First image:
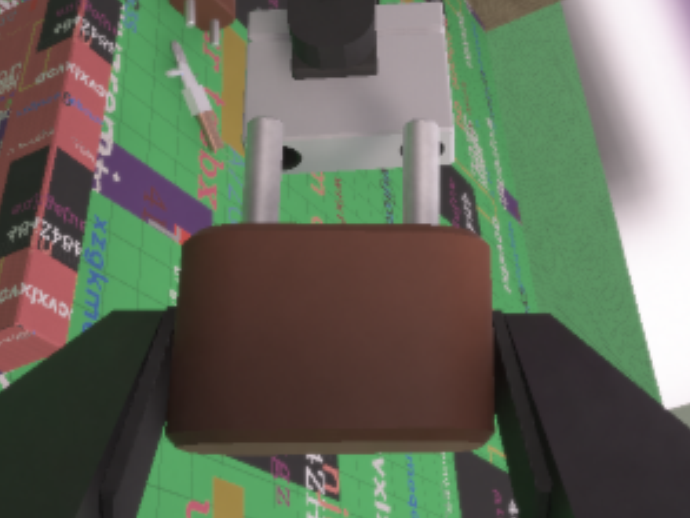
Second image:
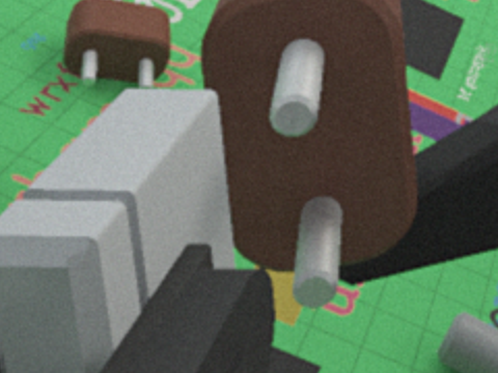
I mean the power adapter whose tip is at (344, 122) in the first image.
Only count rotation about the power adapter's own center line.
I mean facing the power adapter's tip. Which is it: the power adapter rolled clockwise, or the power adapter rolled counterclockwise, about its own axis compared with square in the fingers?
clockwise
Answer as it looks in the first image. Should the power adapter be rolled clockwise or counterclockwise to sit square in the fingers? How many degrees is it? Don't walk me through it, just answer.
3° clockwise
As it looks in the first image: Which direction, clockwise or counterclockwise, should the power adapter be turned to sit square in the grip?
clockwise
